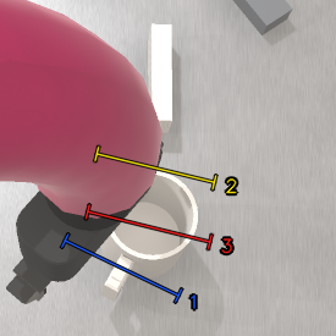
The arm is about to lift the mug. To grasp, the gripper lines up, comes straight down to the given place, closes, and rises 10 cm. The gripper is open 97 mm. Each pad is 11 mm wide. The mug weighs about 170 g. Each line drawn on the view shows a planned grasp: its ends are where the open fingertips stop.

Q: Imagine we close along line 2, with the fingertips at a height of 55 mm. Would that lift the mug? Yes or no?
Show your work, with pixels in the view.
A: Open fingertips: (96, 153) and (214, 182)
Way in: clear.
Between the pads: nothing. They close 5 mm to the side of it.
Answer: No
